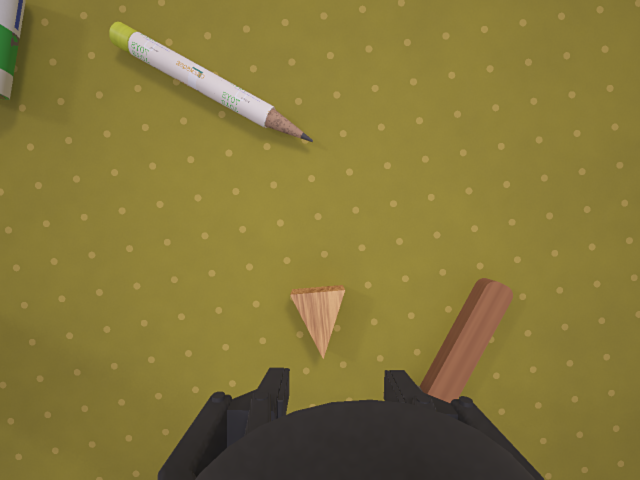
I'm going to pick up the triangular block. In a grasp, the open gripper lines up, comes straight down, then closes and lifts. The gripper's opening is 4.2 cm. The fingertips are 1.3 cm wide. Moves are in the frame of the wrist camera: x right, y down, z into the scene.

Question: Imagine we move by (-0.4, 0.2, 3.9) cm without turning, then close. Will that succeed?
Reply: No.

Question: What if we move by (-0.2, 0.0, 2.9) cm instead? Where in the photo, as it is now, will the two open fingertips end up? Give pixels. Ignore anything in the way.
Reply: (291, 356) and (368, 358)

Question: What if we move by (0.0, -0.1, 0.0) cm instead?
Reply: (289, 379) and (383, 380)

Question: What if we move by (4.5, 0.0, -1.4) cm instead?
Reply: (397, 398) and (502, 400)

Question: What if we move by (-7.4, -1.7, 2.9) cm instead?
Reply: (157, 326) and (235, 327)
